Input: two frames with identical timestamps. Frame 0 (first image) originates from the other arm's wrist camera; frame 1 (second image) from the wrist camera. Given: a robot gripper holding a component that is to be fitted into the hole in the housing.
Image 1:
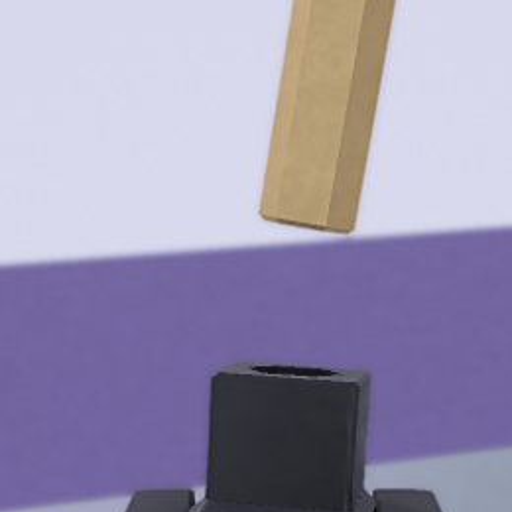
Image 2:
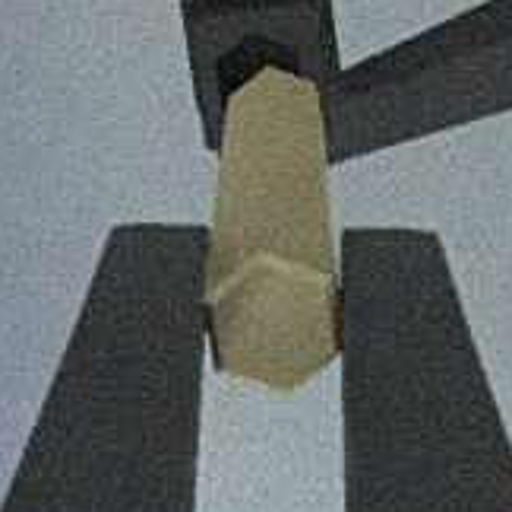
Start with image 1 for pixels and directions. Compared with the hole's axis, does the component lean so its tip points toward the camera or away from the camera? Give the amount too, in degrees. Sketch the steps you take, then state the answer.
Tip at (305, 228)
10 mm back along its center line: (323, 123)
If it were straight, that would be at (311, 122)
The difference has a component of 0.3 px toward the camera
At about 1.0 px/mm, that's 0.3 / 1.0 = 0.3 mm
Its back end leans asin(0.3 / 10) = 2° that way, so its tip points away from the camera
Answer: away, 2 degrees
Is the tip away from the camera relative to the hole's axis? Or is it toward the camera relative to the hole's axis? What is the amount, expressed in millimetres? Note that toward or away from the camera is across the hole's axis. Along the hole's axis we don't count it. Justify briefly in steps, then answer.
Image 1: tip at (305, 228), hole at (294, 371)
Image 2: tip at (276, 114), hole at (259, 78)
Let g be the gap along the axis, d the offset away from image 1's camera, and s the offset to the right in image 1
s ≈ 0.2 mm
In image 1 it looks 13.9 mm out along the axis: 0.99 g + 0.1 d = 13.9
In image 2 it looks 1.7 mm across the axis (right is positive): -0.95 d - 0.33 s = 1.7
Solving: g = 14.2 mm, d = -1.9 mm
Answer: toward, 1.9 mm
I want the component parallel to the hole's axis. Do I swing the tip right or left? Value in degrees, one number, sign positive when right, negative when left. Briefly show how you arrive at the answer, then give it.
Tip at (305, 228)
10 mm back along its center line: (323, 123)
If it were straight, that would be at (311, 122)
The difference has a component of 11.7 px right
At about 10.42 px/mm, that's 11.7 / 10.42 = 1.1 mm
Its back end leans asin(1.1 / 10) = 6° that way, so its tip points left
Answer: 6
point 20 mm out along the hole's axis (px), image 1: (306, 168)
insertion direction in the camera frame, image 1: [-0.06, 0.98, 0.18]
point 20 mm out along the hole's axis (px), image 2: (257, 141)
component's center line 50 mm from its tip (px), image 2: (274, 251)
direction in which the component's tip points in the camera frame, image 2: [-0.02, -0.24, 0.97]
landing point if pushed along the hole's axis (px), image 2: (276, 71)
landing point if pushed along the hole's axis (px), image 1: (296, 373)
